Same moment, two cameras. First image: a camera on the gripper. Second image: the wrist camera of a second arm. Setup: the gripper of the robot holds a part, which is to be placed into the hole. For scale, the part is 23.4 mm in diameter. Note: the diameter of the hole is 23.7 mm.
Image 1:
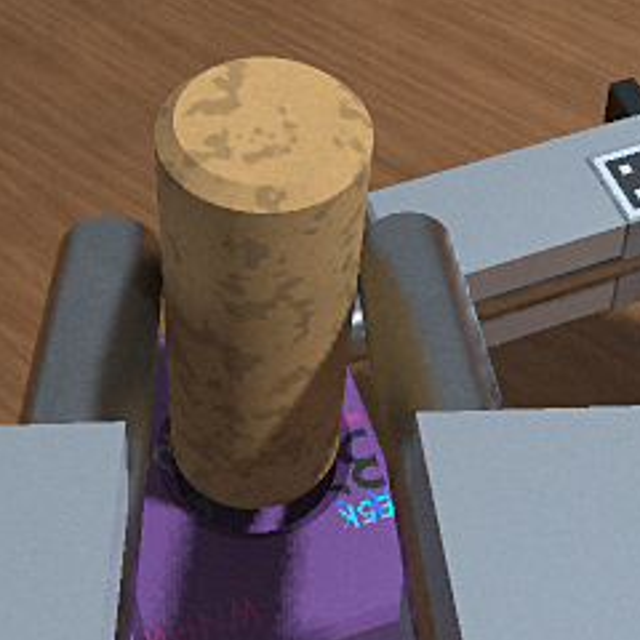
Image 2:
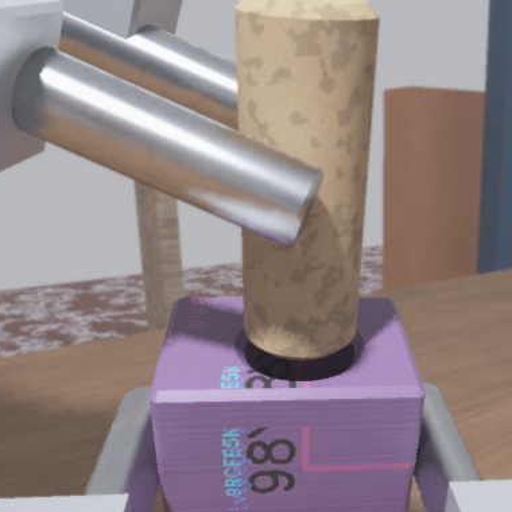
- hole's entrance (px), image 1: [255, 448]
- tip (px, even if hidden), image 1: [255, 439]
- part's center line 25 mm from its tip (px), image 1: [258, 334]
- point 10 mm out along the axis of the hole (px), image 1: [256, 409]
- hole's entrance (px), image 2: [300, 343]
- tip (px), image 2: [300, 334]
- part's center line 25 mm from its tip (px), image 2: [302, 223]
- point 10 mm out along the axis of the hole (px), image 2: [301, 302]
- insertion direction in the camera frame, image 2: [-0.06, 0.86, 0.51]
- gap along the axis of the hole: 2.2 mm
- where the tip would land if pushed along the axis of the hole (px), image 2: [300, 343]
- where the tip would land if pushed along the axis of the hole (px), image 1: [255, 448]

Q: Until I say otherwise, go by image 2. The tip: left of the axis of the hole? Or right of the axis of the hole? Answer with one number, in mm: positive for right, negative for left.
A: 0.0
